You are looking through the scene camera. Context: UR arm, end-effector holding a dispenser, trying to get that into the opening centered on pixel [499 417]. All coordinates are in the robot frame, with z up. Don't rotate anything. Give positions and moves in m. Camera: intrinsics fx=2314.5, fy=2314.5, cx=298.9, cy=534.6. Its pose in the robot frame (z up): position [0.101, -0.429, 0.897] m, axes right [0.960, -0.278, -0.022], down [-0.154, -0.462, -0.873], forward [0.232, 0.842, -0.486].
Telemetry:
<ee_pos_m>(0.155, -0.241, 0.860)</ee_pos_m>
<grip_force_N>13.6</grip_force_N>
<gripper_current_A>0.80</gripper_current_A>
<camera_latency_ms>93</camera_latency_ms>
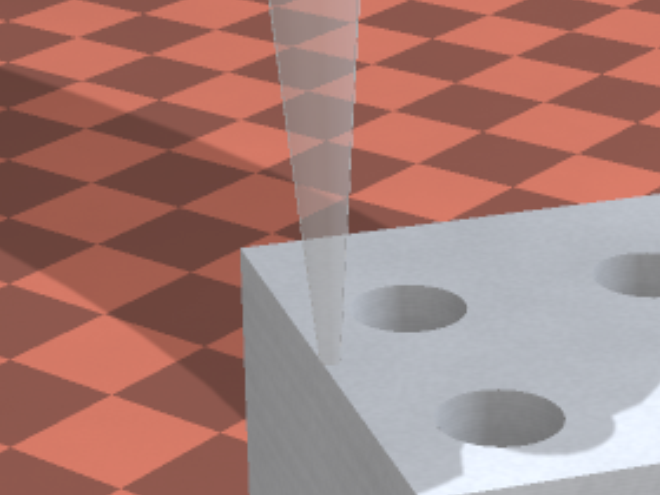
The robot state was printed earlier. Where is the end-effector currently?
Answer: (0.155, -0.241, 0.860)
